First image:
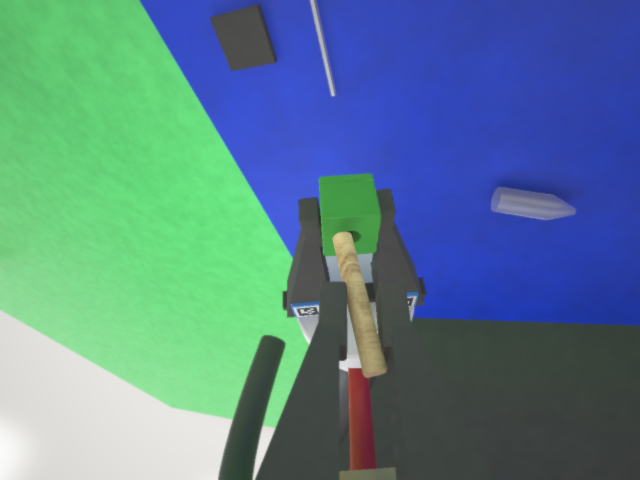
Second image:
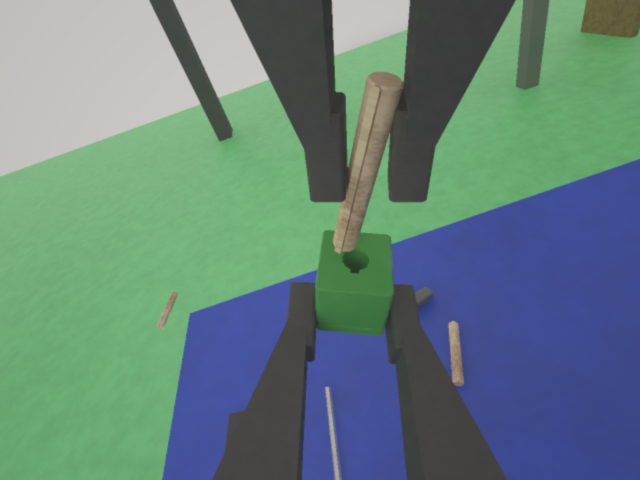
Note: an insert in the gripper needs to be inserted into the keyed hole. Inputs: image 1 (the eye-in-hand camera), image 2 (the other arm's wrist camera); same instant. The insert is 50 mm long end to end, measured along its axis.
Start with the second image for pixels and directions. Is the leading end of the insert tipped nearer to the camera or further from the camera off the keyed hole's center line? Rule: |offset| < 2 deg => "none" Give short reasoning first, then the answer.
Leading end at (344, 243)
30 mm back along its center line: (364, 163)
If it were straight, that would be at (351, 157)
The difference has a component of 3.8 px nearer to the camera
At about 2.3 px/mm, that's 3.8 / 2.3 = 1.7 mm
Its tail end leans asin(1.7 / 30) = 3° that way, so its leading end points further from the camera
Final answer: Further
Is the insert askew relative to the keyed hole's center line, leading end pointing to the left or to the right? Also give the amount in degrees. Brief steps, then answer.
Leading end at (344, 243)
30 mm back along its center line: (364, 163)
If it were straight, that would be at (351, 157)
The difference has a component of 14.0 px to the right
At about 4.19 px/mm, that's 14.0 / 4.19 = 3.3 mm
Its tail end leans asin(3.3 / 30) = 6° that way, so its leading end points to the left
Final answer: Left, 6 deg
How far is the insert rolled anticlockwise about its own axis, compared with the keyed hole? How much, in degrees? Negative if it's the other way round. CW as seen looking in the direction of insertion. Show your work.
Across its leading end, its midline runs from (335, 238) to (353, 248)
Matched to the keyed hole, that would run from (334, 241) to (354, 244)
So it's rolled about 25° clockwise
Final answer: -25
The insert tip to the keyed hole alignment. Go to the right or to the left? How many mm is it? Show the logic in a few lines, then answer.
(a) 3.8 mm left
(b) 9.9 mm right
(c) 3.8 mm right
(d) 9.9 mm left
Leading end at (344, 243), keyed hole at (355, 259)
Gap along the axis ≈ 2.4 mm
Pushed straight in, it lands at (344, 248)
Its miss has a component of 12.3 px to the left
Scale that way ≈ 3.28 px/mm
Offset = 12.3 / 3.28 = 3.8 mm
Final answer: c
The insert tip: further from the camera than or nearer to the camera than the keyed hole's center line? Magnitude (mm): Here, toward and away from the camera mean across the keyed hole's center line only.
Further, 4.0 mm
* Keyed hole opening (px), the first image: (350, 237)
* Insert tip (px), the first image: (341, 236)
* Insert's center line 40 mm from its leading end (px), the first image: (367, 340)
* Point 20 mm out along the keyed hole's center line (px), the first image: (356, 281)
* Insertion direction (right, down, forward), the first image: [-0.05, -0.79, 0.61]
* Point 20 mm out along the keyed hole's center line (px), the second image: (361, 208)
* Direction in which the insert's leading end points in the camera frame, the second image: [-0.10, 0.64, 0.76]
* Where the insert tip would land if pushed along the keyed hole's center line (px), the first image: (341, 231)
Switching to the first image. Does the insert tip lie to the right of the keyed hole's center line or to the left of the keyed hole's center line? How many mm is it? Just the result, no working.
Left, 3.2 mm
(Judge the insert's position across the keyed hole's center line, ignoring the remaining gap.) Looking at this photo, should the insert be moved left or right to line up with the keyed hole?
It should be moved right.
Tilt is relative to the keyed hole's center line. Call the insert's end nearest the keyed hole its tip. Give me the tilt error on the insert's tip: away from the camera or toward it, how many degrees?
Toward the camera, 4°
